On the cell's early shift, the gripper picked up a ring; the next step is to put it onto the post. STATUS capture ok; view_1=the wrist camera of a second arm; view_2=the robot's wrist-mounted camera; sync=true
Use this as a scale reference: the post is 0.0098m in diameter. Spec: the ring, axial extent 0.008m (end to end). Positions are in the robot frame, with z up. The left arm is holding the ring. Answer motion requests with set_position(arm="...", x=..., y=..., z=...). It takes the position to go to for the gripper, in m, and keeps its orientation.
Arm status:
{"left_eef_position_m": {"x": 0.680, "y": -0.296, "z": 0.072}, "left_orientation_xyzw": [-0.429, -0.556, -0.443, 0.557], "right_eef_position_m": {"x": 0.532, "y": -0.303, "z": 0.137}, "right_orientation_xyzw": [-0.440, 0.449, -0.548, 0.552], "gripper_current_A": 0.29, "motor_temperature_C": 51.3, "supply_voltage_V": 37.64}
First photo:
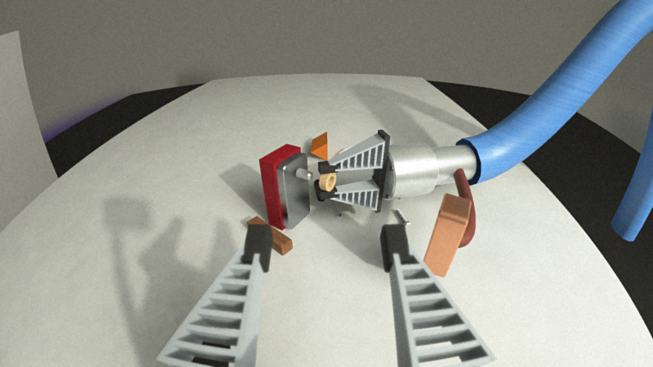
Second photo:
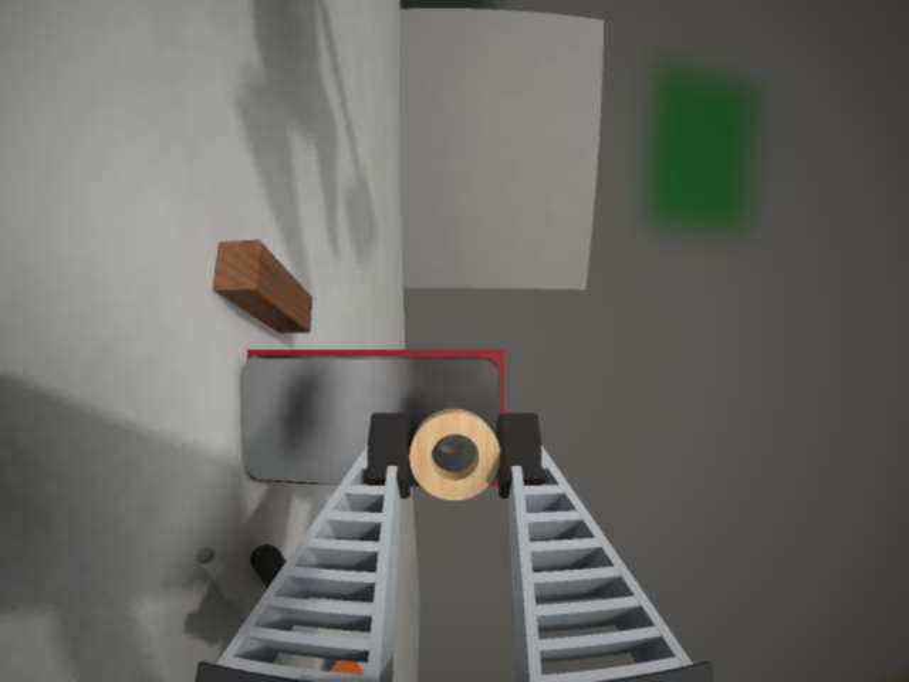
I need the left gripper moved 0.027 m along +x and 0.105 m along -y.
set_position(arm="left", x=0.707, y=-0.401, z=0.072)
